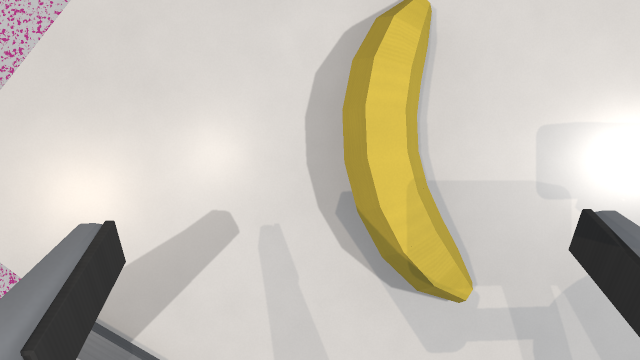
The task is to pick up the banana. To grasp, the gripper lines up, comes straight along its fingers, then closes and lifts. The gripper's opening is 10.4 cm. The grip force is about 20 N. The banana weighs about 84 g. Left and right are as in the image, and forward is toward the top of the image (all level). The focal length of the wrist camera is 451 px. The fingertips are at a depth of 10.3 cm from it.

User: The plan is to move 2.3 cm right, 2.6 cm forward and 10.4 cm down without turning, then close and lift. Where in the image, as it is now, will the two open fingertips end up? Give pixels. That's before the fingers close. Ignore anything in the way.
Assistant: [266, 153] and [490, 148]

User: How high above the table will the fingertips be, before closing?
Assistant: 1.2 cm

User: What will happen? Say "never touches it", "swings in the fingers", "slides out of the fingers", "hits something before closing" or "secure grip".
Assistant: secure grip

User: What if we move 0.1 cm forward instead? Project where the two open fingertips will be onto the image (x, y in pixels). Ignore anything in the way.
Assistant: [121, 235] and [574, 223]

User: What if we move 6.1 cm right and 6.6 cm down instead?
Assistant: [357, 216] and [628, 210]
